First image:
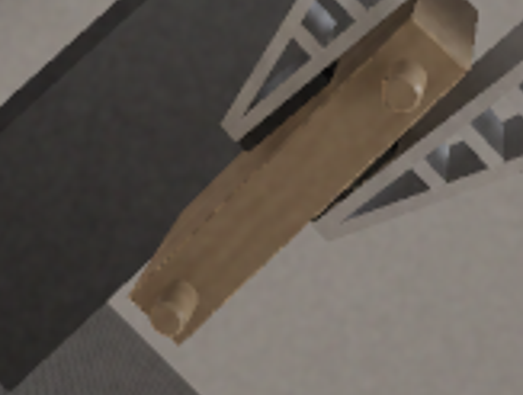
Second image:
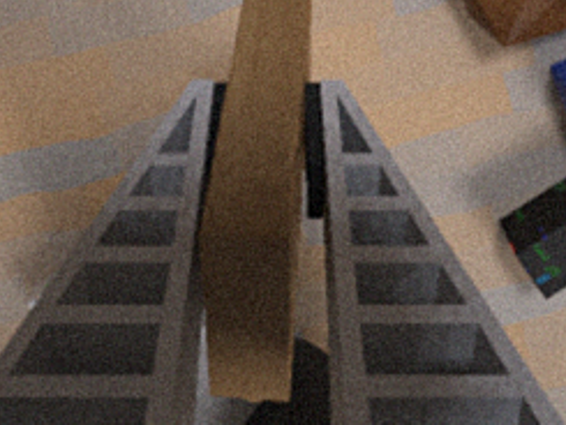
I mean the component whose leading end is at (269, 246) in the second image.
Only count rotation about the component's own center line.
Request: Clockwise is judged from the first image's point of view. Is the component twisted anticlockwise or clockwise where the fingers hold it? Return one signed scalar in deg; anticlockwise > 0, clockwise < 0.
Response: 4
